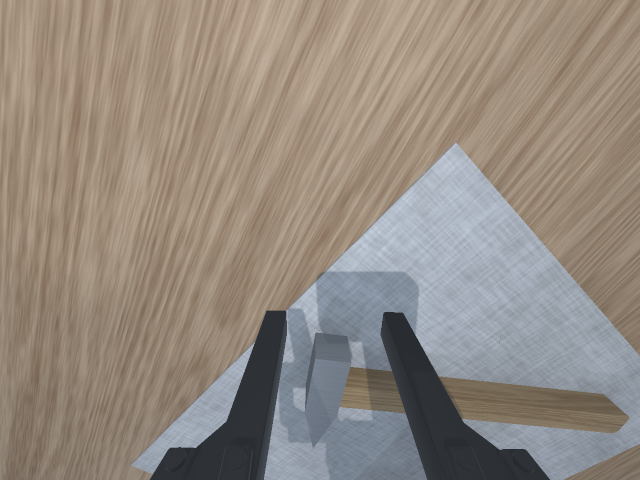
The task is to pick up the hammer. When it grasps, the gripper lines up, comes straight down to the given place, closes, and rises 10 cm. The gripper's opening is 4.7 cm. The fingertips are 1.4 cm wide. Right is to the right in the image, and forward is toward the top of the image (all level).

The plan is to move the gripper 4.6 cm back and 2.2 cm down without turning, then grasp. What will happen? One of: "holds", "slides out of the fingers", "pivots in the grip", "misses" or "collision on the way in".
holds
